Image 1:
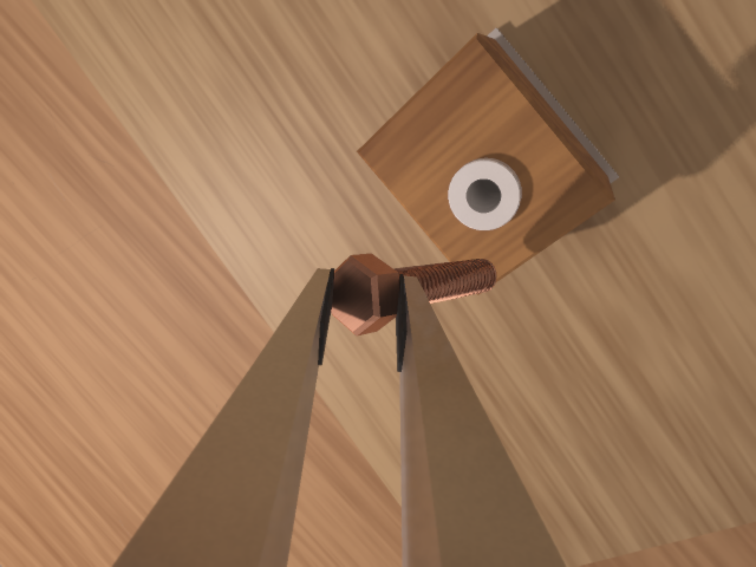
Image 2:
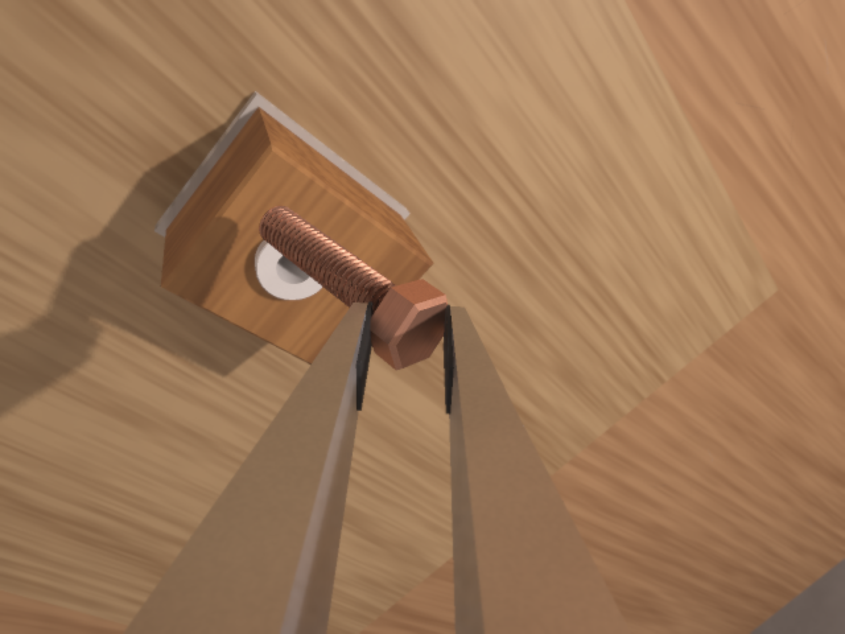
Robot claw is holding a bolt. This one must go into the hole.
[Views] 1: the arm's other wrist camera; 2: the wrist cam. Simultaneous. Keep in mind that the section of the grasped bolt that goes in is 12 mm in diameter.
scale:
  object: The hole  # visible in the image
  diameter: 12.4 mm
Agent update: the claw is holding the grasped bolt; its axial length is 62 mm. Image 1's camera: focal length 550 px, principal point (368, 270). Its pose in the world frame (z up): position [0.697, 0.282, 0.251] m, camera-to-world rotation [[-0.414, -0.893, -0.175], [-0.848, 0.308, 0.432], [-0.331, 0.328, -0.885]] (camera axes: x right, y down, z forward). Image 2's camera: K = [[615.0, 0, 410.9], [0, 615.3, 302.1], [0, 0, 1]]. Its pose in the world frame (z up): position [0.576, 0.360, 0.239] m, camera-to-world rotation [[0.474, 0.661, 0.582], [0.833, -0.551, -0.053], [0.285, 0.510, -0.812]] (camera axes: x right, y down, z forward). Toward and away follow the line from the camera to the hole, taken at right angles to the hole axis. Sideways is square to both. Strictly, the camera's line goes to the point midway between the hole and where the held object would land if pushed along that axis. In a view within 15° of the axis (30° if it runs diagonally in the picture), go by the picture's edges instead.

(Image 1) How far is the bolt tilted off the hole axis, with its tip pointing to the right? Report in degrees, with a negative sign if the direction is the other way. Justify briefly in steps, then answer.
Tip at (482, 275)
50 mm back along its center line: (381, 291)
If it were straight, that would be at (454, 339)
The difference has a component of 88.2 px to the left
At about 3.73 px/mm, that's 88.2 / 3.73 = 23.6 mm
Its rear end leans asin(23.6 / 50) = 28° that way, so its tip points to the right
Final answer: 28

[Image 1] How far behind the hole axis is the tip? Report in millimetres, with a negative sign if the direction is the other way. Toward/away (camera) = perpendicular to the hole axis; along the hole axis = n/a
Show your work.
Image 1: tip at (482, 275), hole at (483, 196)
Image 2: tip at (275, 223), hole at (295, 267)
Let g be the gap along the axis, d the offset away from image 1's camera, and s the offset to the right in image 1
s ≈ 12.8 mm
In image 1 it looks 22.0 mm out along the axis: 0.25 g + 0.96 d - 0.12 s = 22.0
In image 2 it looks -13.8 mm out along the axis: 0.48 g - 0.78 d - 0.4 s = -13.8
Solving: g = 15.3 mm, d = 20.5 mm
Final answer: 20.5

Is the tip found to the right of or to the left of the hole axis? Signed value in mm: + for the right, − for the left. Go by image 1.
12.8
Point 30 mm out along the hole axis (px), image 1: (469, 216)
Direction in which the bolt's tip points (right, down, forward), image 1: [0.71, -0.08, 0.70]
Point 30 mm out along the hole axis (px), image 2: (308, 315)
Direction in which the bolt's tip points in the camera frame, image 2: [-0.69, -0.50, 0.53]
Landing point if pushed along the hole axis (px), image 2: (270, 203)
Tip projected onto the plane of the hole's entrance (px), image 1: (489, 261)

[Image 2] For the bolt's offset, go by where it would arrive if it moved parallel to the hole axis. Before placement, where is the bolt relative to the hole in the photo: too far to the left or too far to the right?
It's too far to the left.

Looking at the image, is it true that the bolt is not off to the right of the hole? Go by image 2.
Yes

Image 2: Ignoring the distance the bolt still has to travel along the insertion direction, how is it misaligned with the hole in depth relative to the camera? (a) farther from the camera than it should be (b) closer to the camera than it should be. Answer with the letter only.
b

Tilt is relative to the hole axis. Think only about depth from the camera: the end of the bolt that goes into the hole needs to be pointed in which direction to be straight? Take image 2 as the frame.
Away from the camera
